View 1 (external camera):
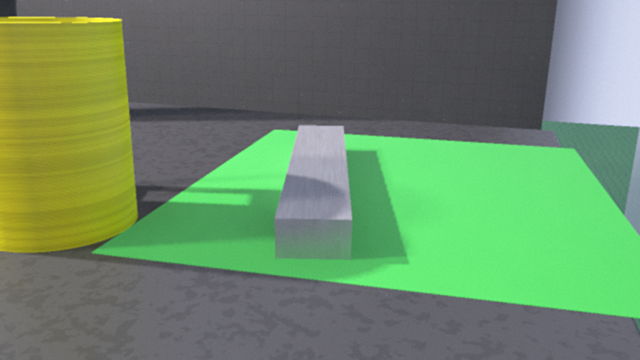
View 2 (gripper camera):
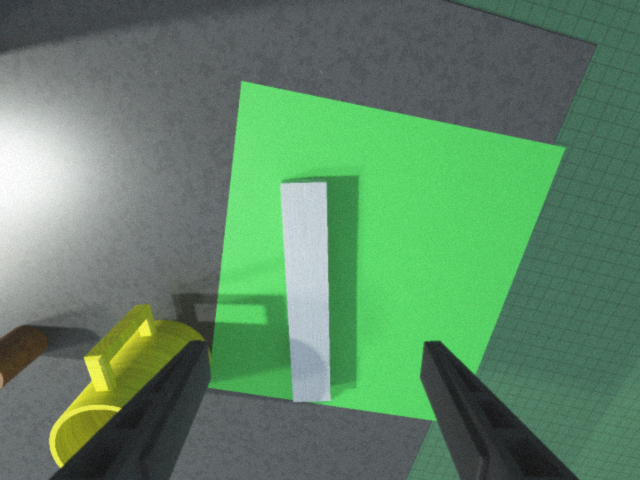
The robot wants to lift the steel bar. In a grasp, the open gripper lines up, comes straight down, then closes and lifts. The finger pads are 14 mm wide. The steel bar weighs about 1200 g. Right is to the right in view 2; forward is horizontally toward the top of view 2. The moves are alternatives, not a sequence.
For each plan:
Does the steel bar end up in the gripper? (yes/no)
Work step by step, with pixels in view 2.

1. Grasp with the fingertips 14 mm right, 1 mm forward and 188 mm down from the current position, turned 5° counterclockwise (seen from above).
Open fingertips: (292, 216) and (374, 209)
Their height above the table: 7 mm
Way in: a finger hits the steel bar at (290, 211).
Answer: no

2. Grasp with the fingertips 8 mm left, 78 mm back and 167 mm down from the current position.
Open fingertips: (266, 310) and (347, 310)
Their height above the table: 28 mm
Way in: clear.
Between the pads: nothing. They close 8 mm short of it.
Answer: no
